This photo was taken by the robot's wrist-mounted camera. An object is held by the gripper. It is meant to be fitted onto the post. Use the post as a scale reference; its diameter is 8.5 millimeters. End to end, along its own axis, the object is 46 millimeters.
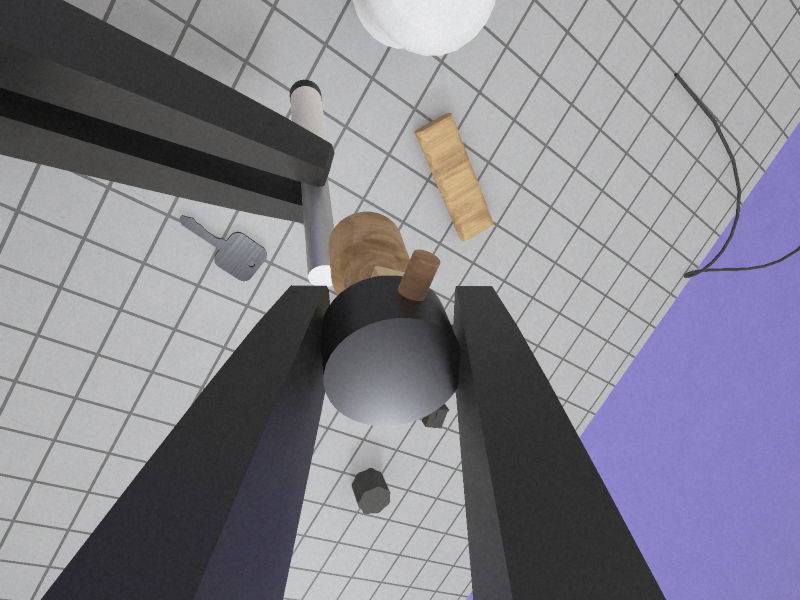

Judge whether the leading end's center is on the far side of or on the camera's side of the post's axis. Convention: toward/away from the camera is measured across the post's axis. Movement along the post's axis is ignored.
camera's side
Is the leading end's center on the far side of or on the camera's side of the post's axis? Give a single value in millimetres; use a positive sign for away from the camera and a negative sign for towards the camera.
-14.7
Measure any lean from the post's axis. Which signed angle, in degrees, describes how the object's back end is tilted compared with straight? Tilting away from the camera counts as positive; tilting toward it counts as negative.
-17°
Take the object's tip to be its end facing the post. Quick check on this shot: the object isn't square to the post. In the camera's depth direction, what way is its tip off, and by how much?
Away from the camera, 17°
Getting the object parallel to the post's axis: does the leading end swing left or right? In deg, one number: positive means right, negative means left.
0
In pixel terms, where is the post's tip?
[324, 276]
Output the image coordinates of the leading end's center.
[365, 245]
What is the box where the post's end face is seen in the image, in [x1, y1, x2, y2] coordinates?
[308, 265, 340, 287]
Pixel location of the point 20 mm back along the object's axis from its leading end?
[375, 289]
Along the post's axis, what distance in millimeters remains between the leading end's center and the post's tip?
5.3 mm
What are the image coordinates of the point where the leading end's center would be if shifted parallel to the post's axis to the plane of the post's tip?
[362, 230]
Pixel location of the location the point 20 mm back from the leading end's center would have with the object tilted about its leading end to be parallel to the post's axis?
[377, 310]
